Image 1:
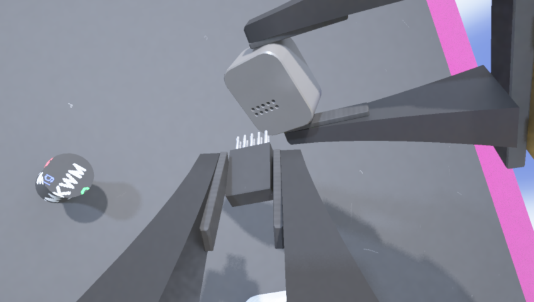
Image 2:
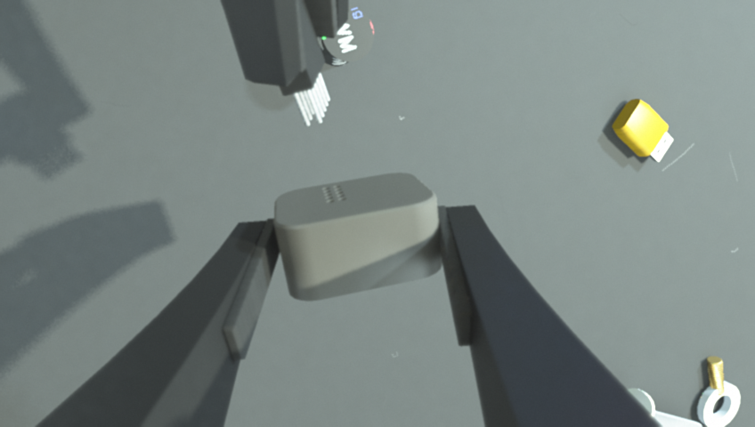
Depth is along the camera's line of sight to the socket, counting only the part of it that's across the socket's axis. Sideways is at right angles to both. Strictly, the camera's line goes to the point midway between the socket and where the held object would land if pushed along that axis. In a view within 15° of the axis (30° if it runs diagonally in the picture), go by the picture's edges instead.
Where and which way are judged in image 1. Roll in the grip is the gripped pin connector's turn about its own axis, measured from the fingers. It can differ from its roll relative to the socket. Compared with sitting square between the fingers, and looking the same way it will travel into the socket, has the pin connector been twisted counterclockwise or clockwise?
counterclockwise

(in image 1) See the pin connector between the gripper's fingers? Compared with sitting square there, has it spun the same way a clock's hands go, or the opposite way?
It has spun the opposite way to a clock's hands, by 12°.

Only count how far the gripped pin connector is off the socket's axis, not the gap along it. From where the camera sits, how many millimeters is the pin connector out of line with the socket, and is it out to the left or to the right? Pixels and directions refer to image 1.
2 mm, to the right

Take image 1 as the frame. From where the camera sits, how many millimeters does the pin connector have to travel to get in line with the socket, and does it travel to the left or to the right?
2 mm, to the left

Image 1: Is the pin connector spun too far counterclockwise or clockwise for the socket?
Clockwise

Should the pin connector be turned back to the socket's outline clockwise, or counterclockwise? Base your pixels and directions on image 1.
counterclockwise

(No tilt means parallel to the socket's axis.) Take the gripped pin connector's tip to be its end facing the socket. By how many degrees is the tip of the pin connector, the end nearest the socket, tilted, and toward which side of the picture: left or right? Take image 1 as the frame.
18° to the left

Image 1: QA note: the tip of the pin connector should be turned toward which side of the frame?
Right

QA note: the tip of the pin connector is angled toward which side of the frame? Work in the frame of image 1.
Left

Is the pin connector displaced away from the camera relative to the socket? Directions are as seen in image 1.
No
